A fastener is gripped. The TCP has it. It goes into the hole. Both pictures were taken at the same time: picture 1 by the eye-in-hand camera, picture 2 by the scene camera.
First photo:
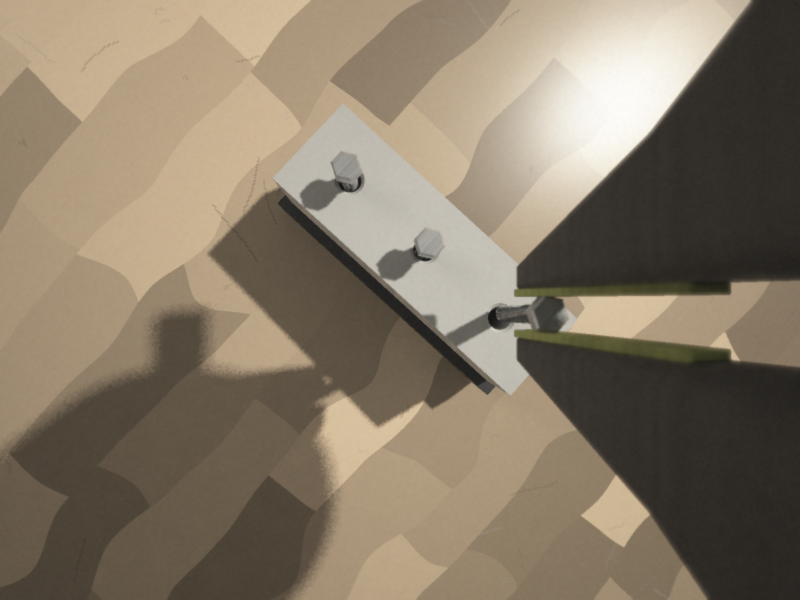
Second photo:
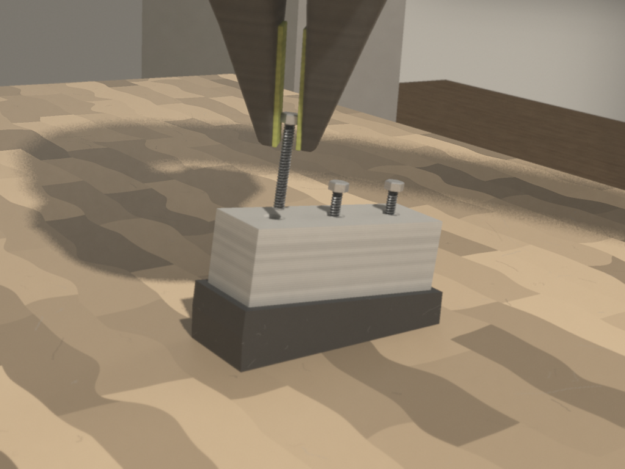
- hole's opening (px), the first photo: (500,318)
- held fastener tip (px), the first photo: (503,313)
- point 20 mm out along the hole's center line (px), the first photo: (535,319)
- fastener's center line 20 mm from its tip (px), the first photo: (540,314)
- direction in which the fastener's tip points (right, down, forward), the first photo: [-0.04, 0.03, 1.00]
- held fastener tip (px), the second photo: (278,209)
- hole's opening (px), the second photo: (274,217)
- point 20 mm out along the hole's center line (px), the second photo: (284,138)
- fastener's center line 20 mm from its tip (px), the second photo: (289,129)
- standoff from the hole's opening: 0.0022 m
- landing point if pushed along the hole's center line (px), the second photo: (277,217)
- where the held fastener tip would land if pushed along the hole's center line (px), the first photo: (500,313)
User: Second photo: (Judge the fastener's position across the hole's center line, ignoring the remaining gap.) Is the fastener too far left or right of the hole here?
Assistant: right
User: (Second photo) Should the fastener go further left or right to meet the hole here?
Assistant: left
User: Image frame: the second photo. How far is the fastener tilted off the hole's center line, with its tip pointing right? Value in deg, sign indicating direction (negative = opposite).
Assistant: 0.0
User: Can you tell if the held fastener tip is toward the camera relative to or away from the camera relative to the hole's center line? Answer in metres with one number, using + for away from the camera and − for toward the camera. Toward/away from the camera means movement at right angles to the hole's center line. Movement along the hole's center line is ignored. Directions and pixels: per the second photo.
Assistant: -0.0002
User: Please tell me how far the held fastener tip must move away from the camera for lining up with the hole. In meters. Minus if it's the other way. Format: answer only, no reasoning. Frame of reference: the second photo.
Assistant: 0.0002
